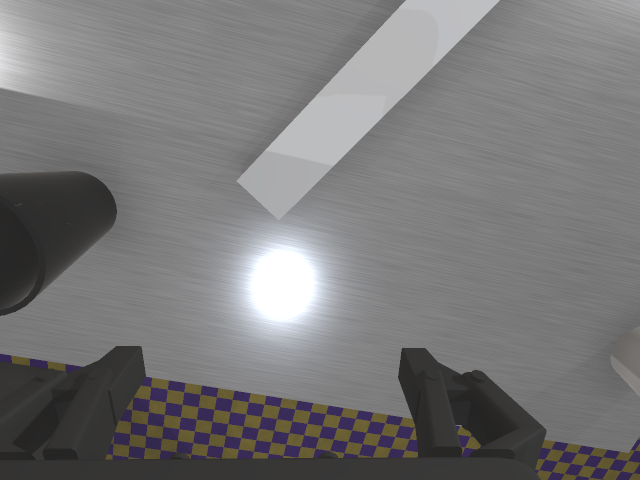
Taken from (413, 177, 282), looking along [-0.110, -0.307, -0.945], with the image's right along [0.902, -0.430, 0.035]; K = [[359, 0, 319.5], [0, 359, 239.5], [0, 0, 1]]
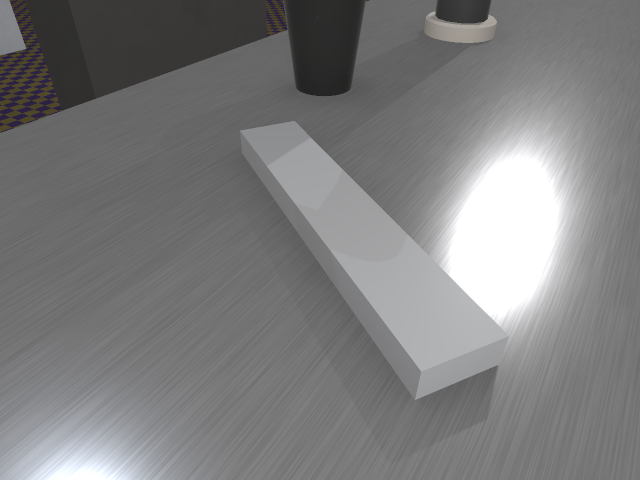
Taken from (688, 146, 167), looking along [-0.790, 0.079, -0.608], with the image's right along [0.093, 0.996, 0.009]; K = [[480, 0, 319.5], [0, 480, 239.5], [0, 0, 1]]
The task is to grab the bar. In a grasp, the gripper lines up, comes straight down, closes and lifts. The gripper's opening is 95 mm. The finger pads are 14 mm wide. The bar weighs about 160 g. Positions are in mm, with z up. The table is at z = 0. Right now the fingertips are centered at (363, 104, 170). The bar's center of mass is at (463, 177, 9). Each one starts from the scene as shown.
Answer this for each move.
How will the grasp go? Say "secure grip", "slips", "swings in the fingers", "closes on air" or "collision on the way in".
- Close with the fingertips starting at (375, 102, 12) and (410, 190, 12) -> swings in the fingers
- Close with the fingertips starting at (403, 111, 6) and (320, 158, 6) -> slips
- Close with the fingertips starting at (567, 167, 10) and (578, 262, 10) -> slips
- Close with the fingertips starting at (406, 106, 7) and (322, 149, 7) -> slips
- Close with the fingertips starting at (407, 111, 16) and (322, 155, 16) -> slips
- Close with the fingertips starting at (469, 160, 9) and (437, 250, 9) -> collision on the way in
